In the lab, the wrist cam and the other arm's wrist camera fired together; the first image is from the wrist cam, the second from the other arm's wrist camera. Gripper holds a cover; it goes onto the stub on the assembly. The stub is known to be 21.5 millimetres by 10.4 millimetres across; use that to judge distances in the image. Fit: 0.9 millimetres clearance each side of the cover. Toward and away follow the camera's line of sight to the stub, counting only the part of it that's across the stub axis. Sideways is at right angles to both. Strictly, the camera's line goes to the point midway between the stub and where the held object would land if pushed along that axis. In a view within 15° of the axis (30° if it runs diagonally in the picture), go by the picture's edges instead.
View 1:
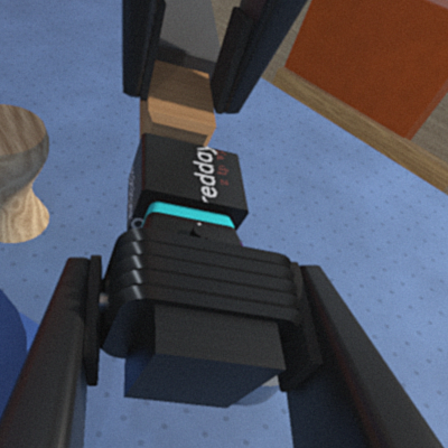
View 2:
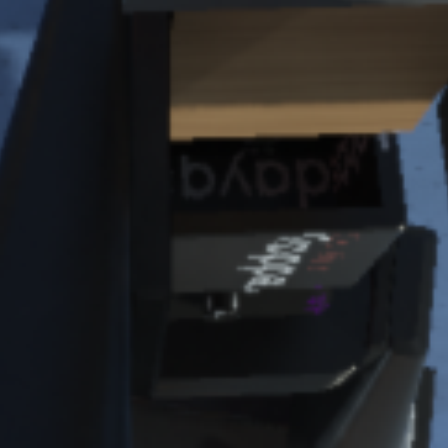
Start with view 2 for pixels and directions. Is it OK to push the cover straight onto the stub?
Yes. It's lined up and straight, so guide it straight on.
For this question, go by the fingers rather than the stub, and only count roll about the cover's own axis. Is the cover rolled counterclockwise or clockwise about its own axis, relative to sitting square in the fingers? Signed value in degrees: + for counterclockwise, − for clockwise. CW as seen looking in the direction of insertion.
-12
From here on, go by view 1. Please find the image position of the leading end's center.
(181, 167)
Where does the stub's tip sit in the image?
(177, 137)
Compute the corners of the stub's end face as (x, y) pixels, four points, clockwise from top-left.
(153, 122), (208, 135), (200, 152), (147, 140)
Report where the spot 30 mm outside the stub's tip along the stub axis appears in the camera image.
(182, 208)
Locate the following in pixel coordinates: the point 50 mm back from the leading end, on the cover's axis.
(192, 317)
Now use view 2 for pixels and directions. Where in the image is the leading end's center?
(254, 149)
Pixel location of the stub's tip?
(272, 86)
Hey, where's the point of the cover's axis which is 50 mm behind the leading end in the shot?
(200, 278)
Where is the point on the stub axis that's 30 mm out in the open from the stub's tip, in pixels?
(230, 194)
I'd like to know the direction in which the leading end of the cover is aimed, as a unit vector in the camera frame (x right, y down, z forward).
[0.03, -0.34, -0.94]
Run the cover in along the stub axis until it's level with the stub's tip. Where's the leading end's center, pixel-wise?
(277, 92)
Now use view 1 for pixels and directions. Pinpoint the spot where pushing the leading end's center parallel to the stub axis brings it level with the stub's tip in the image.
(179, 136)
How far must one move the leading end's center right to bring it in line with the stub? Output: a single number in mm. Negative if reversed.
-1
